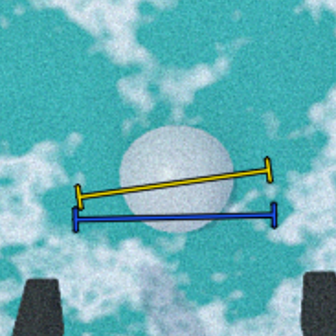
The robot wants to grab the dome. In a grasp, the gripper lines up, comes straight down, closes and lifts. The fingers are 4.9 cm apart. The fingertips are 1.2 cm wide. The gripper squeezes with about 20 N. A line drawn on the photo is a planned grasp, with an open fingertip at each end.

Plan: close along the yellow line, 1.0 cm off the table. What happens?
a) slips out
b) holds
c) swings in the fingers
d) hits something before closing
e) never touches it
a
